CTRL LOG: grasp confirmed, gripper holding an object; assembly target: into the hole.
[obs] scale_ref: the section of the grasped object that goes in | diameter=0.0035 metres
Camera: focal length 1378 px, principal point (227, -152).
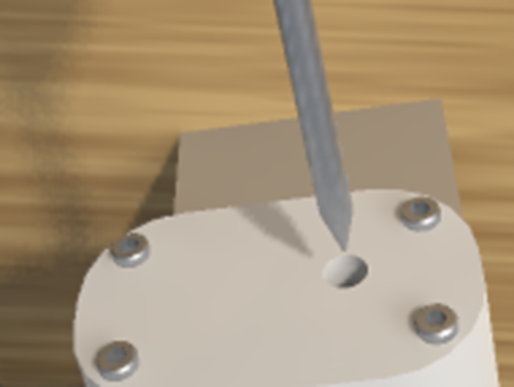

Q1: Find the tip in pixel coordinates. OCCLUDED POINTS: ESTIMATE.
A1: (344, 249)
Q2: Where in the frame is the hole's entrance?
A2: (345, 271)
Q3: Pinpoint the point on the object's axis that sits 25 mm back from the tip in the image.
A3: (302, 50)
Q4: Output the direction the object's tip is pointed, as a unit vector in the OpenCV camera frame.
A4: [0.19, 0.88, 0.44]
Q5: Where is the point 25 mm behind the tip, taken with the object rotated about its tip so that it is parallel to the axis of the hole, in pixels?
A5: (305, 53)
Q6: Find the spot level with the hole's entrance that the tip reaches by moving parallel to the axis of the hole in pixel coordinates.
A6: (353, 293)
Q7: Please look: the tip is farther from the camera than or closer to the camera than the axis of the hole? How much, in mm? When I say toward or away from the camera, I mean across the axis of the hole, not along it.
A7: Closer, 3 mm
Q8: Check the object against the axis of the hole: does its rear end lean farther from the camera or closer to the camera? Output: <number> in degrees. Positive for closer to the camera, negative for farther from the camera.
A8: -1
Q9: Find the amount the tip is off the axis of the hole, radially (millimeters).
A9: 3 mm
